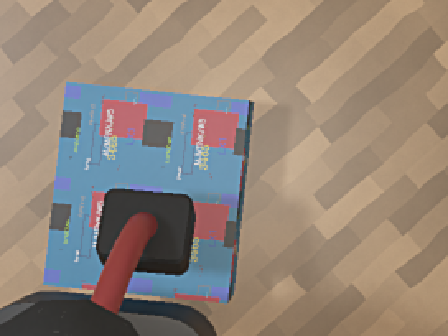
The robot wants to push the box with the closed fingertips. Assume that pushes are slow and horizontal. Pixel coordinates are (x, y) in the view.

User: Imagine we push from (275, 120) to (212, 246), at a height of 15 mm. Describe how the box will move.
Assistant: It slides, and turns clockwise by about 10° (seen from above).
